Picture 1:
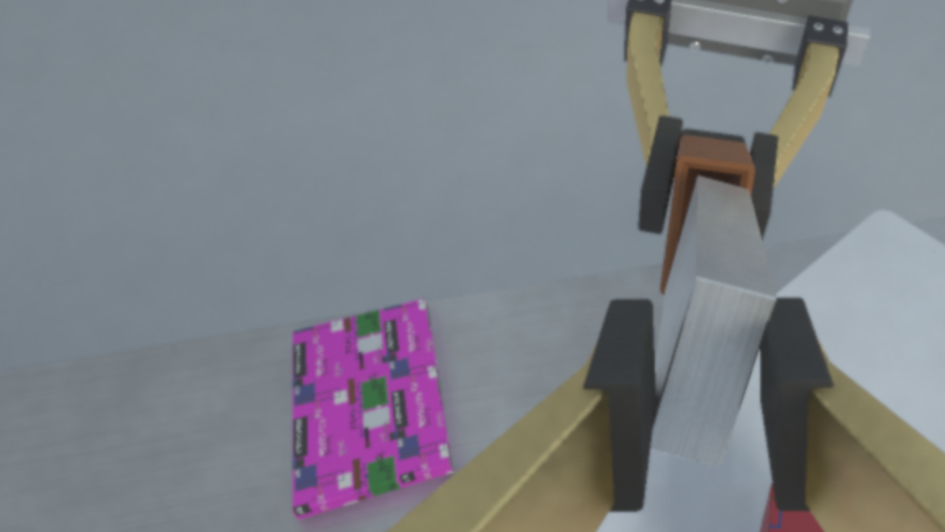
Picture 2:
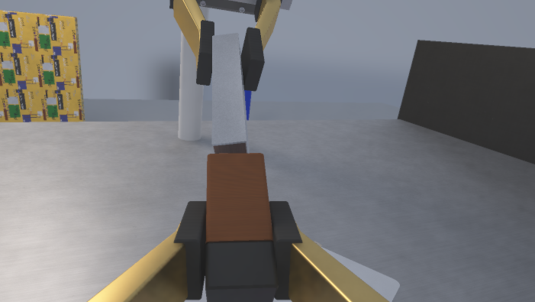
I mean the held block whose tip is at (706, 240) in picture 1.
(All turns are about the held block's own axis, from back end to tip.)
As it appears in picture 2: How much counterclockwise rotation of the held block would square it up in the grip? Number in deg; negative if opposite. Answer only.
-16.6

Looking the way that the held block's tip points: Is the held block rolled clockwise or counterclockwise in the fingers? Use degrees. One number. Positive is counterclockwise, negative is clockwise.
-16.6

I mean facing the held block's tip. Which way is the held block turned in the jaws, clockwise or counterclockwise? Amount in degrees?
counterclockwise, 16.6 degrees

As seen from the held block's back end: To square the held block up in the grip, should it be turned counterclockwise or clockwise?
counterclockwise
